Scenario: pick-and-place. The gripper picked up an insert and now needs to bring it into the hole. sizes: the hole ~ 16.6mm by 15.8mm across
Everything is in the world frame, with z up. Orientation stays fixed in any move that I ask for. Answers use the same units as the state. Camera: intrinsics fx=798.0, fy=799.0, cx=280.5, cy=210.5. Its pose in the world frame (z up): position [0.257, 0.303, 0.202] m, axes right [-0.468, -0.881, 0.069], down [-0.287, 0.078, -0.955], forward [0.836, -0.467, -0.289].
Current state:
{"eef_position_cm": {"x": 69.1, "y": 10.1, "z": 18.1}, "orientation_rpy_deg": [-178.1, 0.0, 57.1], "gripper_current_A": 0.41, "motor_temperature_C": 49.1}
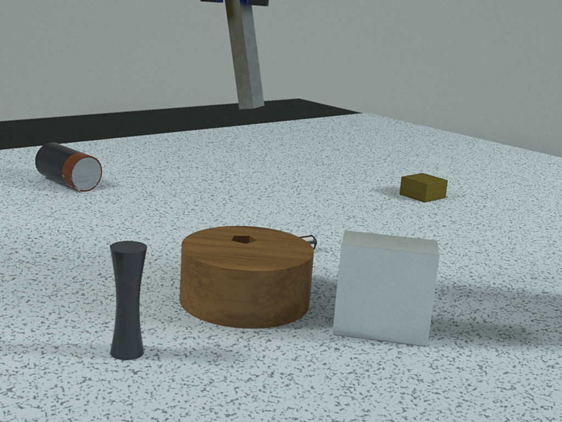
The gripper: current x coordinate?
69.1 cm
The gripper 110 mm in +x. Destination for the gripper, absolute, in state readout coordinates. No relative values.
{"x": 80.1, "y": 10.1, "z": 18.1}
